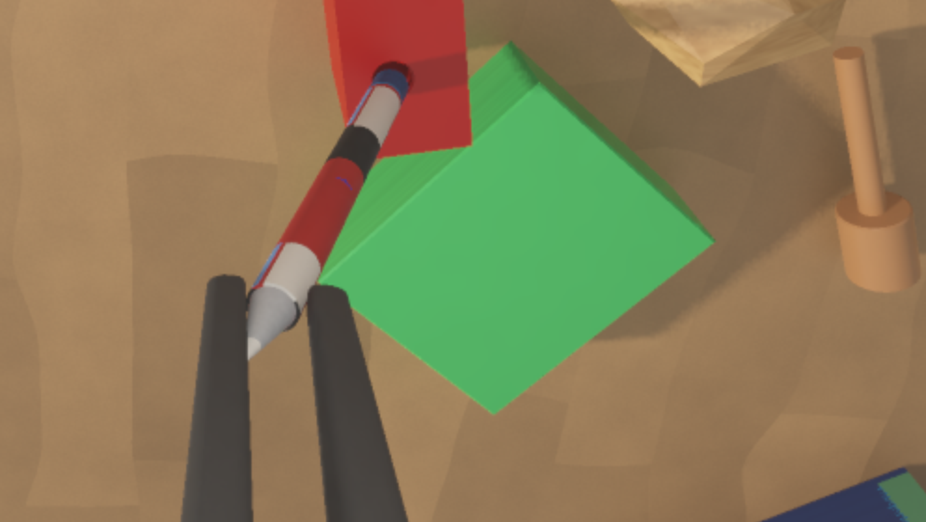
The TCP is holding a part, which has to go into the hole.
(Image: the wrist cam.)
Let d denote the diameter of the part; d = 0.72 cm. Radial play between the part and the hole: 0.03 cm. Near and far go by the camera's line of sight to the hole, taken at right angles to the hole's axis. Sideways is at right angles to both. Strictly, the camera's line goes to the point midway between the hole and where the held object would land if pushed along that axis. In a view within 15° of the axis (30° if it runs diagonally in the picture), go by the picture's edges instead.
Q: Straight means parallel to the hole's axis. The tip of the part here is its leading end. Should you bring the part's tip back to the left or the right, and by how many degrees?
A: The left, 17°

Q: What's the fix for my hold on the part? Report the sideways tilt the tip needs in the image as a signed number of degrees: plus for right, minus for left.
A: -17°

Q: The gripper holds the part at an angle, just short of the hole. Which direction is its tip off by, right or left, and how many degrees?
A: Right, 17 degrees

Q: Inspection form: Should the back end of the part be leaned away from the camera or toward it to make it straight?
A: The back end should be leaned 11° away from the camera.

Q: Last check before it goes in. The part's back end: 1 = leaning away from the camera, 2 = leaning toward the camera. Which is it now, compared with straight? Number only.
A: 2

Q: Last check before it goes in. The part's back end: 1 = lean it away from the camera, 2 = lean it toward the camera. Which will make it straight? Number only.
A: 1
